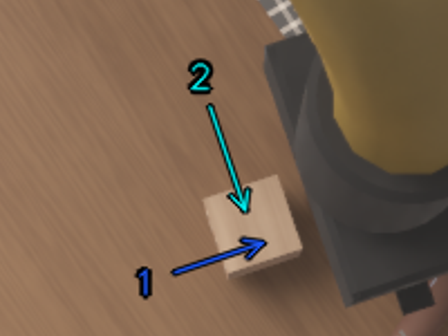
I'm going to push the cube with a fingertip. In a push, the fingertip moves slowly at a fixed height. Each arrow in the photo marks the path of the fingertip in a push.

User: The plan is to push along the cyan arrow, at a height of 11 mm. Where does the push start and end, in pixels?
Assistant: From (209, 106) to (245, 209)

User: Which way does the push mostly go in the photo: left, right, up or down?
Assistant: down

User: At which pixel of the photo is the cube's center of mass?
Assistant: (252, 228)

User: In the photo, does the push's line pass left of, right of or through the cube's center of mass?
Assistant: Through it

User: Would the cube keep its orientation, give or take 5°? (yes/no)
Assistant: yes
